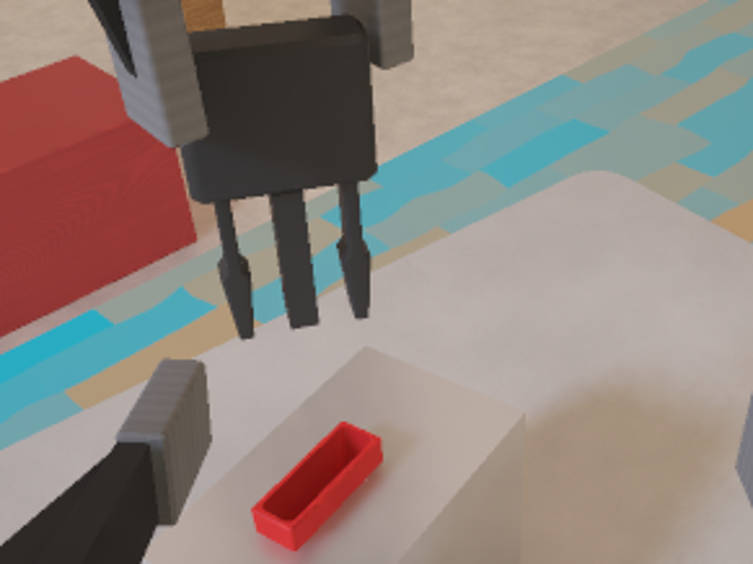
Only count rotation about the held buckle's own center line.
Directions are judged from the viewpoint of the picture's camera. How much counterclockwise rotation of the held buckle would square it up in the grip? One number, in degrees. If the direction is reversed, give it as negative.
23.3
